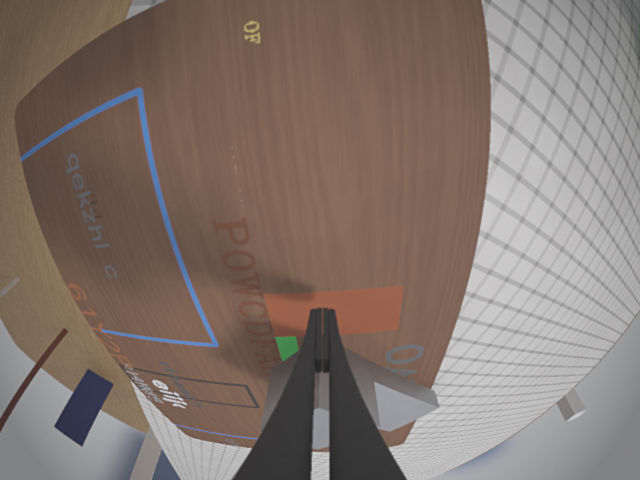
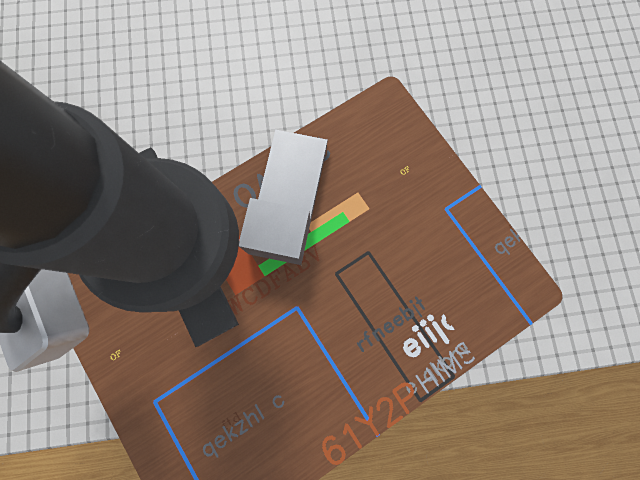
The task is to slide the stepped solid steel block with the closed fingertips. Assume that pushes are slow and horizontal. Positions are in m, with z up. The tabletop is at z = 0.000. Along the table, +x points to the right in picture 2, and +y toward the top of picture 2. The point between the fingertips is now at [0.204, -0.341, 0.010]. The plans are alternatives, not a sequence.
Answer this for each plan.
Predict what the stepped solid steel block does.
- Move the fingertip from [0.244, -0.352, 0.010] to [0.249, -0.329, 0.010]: It slides along with almost no turn.
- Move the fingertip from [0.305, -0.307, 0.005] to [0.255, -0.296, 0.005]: It slides along with almost no turn.
